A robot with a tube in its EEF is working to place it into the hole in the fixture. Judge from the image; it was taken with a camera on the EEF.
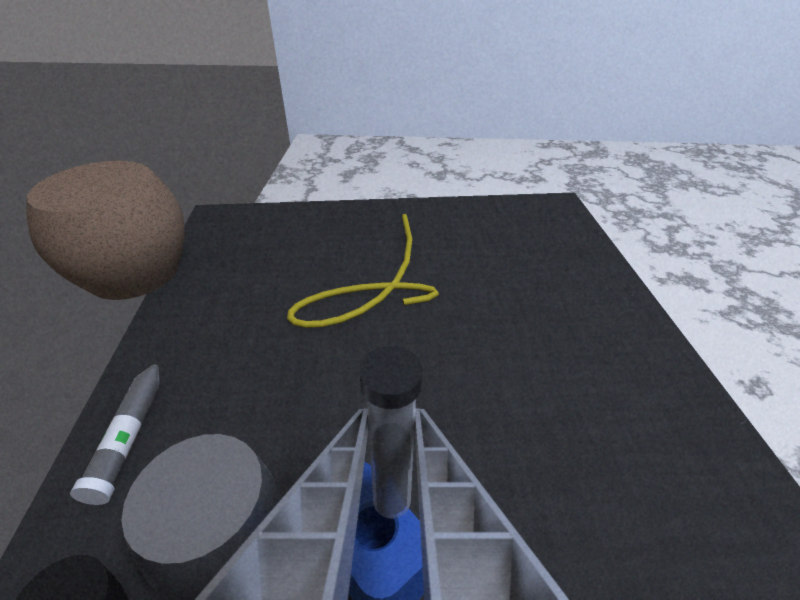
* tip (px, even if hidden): [392, 500]
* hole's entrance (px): [374, 525]
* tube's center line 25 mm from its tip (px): [391, 468]
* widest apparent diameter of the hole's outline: 44 px
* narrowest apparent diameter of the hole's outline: 41 px
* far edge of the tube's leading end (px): [390, 484]
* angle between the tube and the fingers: 61.0°
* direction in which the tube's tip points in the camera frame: [-0.01, 0.76, 0.65]
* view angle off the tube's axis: 25.4°
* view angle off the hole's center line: 23.0°
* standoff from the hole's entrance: 11 mm
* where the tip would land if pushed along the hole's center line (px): [392, 512]
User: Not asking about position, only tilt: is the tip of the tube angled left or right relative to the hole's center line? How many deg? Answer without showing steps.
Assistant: 0.5° left
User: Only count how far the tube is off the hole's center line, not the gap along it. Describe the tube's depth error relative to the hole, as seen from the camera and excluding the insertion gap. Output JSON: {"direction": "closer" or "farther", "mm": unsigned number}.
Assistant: {"direction": "farther", "mm": 5}
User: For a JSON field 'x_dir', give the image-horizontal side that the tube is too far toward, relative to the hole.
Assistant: right
